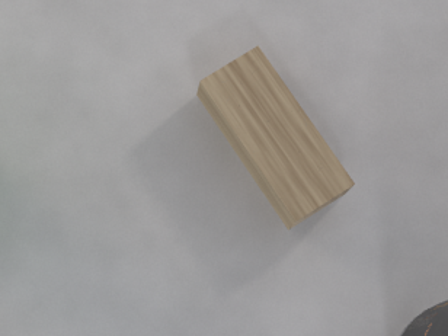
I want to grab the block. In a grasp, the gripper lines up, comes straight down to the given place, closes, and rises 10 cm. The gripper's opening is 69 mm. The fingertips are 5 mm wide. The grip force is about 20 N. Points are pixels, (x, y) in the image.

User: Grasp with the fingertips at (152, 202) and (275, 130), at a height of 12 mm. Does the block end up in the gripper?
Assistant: No.
